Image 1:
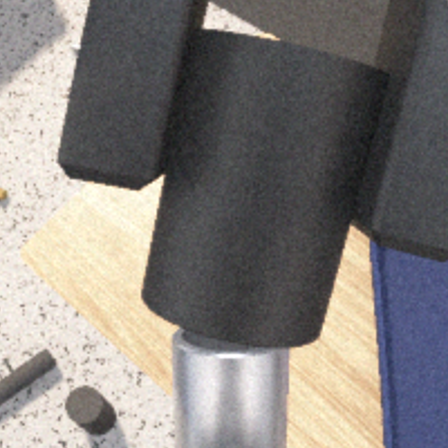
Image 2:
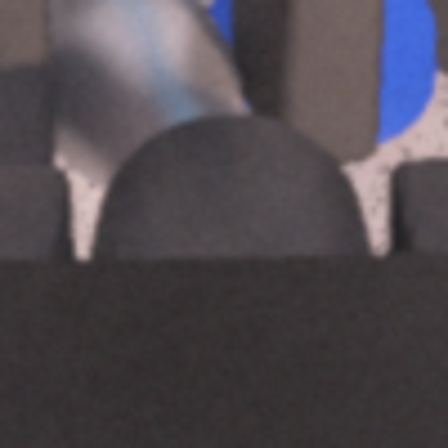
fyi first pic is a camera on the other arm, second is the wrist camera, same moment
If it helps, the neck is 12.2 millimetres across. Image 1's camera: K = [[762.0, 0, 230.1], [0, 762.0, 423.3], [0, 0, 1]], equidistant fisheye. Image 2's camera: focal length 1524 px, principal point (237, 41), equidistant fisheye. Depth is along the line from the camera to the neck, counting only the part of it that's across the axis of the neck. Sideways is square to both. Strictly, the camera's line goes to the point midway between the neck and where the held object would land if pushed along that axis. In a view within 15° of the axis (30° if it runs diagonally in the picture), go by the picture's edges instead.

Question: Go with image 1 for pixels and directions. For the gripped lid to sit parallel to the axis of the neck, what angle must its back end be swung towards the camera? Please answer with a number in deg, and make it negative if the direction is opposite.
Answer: 0

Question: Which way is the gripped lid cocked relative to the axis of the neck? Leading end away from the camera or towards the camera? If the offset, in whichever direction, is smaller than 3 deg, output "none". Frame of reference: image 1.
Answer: none

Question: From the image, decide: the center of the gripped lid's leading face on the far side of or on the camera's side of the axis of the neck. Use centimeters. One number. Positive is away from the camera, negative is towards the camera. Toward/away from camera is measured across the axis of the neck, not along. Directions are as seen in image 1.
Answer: 0.0
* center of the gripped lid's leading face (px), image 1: (230, 313)
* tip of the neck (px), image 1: (230, 334)
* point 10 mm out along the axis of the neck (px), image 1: (230, 238)
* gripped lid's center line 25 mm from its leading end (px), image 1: (288, 69)
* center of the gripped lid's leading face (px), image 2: (230, 241)
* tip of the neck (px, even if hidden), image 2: (223, 230)
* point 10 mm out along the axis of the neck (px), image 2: (258, 285)
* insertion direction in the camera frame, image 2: [-0.23, -0.24, 0.94]
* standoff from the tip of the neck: 0.2 cm
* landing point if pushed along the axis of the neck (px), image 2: (223, 230)
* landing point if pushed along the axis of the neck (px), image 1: (230, 334)
